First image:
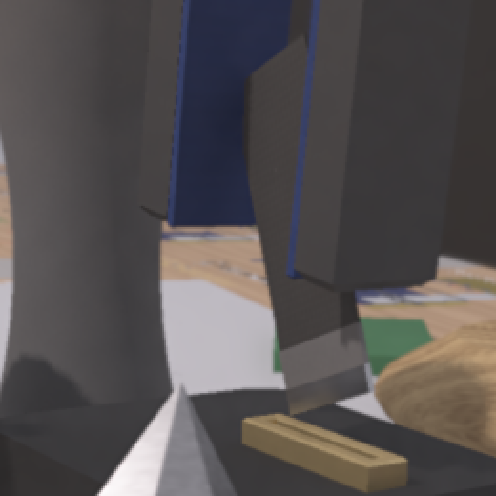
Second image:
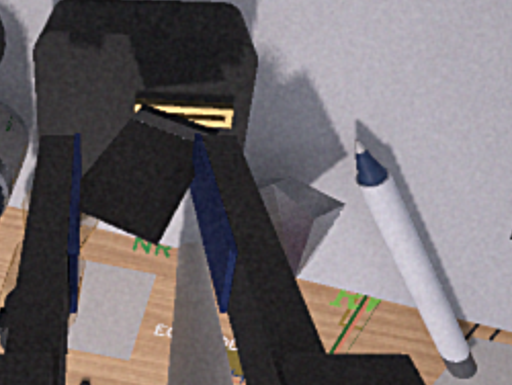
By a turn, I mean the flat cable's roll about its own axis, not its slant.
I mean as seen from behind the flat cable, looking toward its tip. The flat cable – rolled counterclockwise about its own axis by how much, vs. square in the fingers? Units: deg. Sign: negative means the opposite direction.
-7
